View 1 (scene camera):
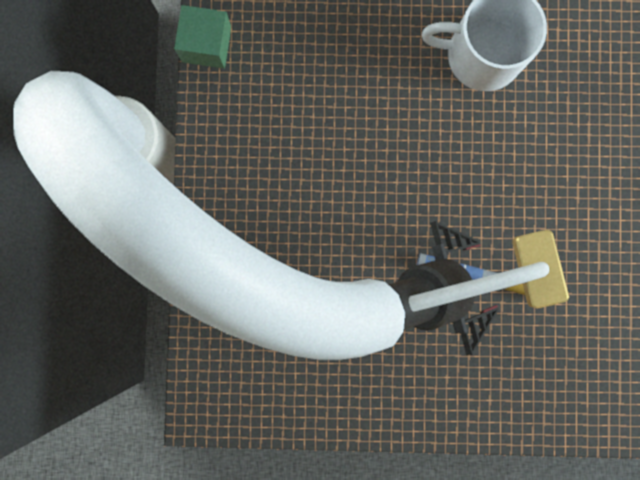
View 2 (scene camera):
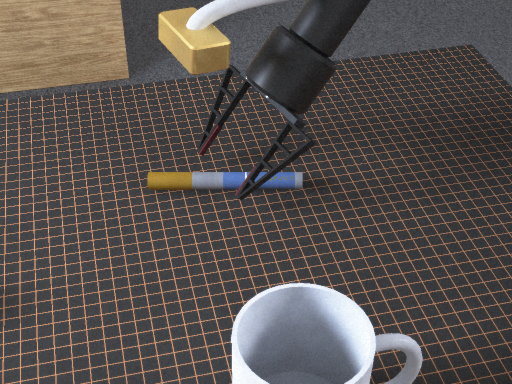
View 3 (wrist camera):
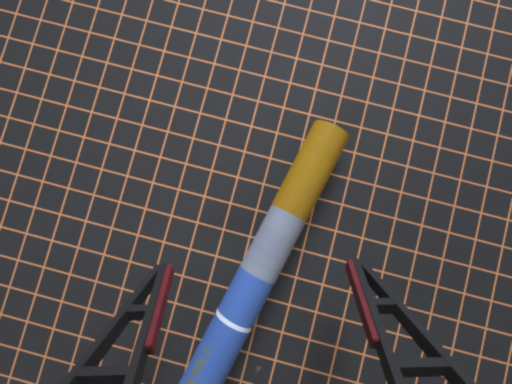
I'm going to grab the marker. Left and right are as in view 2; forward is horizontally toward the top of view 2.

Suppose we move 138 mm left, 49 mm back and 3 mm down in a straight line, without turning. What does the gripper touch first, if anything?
Nothing
